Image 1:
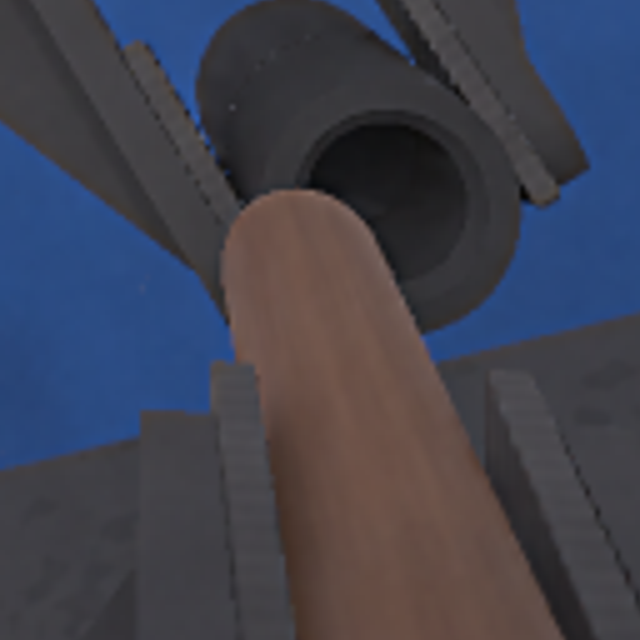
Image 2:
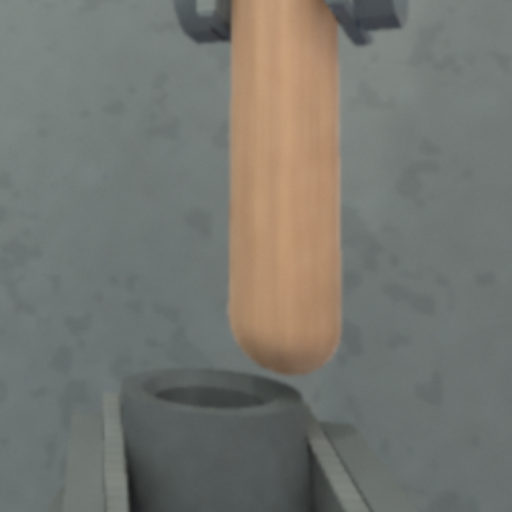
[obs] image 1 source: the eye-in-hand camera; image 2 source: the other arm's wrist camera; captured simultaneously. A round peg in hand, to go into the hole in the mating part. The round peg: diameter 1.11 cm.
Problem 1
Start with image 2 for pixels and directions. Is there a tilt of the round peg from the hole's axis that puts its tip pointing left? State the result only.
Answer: Yes
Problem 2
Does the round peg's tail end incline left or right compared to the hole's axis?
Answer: Right
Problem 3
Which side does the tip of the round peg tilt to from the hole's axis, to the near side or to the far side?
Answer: Far side
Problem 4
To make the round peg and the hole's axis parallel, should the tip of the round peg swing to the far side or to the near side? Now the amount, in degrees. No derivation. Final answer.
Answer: Near side, 2°
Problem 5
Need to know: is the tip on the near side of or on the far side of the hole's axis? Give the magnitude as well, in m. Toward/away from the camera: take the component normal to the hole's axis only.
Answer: Near side, 0.0005 m
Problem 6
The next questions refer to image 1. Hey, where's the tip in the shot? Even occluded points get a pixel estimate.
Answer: (294, 247)
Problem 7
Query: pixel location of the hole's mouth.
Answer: (390, 207)
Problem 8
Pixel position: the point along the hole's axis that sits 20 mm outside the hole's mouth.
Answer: (472, 303)
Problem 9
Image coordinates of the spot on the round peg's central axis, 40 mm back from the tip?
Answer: (377, 512)
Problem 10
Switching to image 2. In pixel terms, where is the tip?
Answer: (283, 372)
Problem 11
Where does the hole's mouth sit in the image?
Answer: (208, 388)
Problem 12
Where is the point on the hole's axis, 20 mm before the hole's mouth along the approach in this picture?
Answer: (195, 205)
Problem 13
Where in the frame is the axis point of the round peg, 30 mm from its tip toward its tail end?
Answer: (283, 93)
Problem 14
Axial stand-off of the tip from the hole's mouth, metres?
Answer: 0.0023 m
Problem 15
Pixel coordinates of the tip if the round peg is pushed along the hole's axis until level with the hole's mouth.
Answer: (285, 395)
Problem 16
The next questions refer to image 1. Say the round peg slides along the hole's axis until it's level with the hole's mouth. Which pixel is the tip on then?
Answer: (288, 237)
